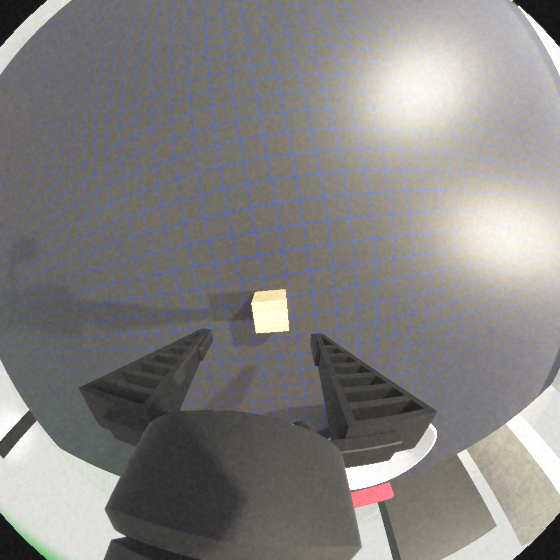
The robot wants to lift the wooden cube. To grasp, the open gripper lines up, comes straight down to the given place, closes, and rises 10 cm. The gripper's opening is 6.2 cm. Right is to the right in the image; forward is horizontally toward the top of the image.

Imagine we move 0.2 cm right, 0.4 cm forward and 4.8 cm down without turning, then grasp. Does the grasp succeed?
Yes.
